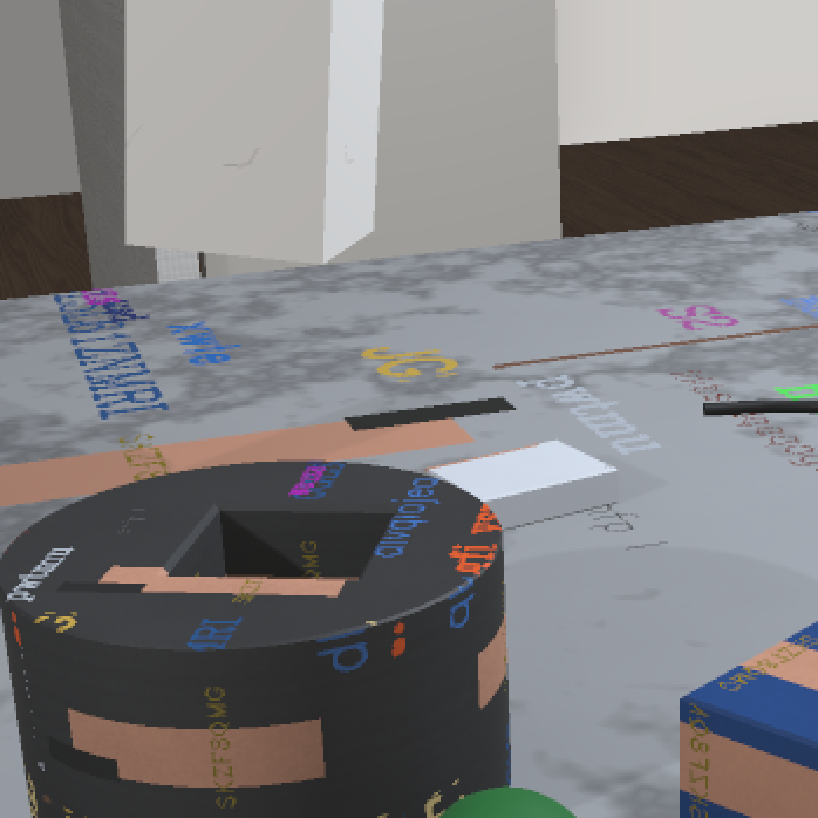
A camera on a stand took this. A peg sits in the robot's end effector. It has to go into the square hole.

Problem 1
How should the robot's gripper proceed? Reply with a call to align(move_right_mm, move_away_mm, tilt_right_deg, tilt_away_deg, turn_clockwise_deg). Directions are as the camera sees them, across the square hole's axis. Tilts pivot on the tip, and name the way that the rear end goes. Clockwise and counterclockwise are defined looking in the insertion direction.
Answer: align(0.5, 1.3, -6, -1, -2)

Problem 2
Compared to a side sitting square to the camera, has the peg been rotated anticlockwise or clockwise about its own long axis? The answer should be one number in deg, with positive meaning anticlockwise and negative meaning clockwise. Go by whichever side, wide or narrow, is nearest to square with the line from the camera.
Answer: -17
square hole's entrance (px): (283, 539)
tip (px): (254, 237)
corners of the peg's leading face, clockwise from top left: (125, 244), (194, 213), (373, 230), (322, 264)
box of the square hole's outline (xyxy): [163, 505, 394, 577]
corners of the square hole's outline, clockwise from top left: (219, 505), (394, 507), (355, 577), (163, 573)
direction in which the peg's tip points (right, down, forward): [-0.06, 0.94, 0.34]
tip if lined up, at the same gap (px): (257, 235)
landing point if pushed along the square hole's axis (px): (280, 542)
